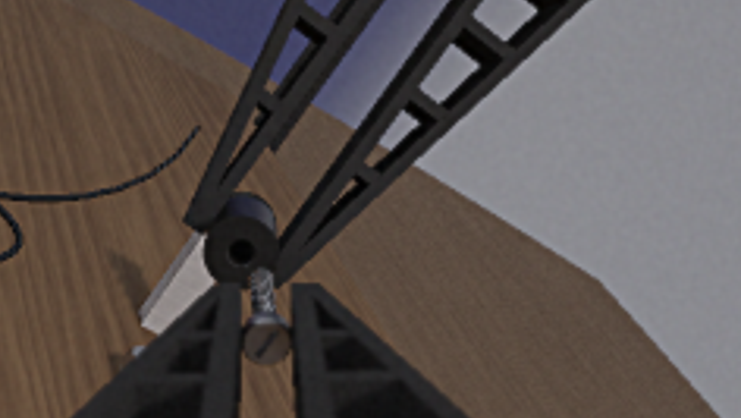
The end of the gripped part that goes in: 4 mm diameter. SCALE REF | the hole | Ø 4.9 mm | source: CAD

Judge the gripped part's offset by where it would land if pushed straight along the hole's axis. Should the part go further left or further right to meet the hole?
left
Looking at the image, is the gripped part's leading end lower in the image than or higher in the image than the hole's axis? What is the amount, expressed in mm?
Higher, 1 mm
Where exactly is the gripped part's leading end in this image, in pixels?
x=261, y=278
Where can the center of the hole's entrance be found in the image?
x=240, y=253
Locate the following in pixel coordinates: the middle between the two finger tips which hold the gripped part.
x=266, y=324
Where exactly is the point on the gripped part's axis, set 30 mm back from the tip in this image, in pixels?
x=266, y=338
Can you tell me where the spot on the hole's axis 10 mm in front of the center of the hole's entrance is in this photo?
x=240, y=265
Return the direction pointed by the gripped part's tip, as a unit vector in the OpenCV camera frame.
[-0.02, -0.35, 0.93]
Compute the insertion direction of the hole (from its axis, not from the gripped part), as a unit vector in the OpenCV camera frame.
[0.00, -0.30, 0.95]
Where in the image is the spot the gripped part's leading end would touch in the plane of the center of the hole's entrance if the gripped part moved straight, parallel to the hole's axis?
x=260, y=250
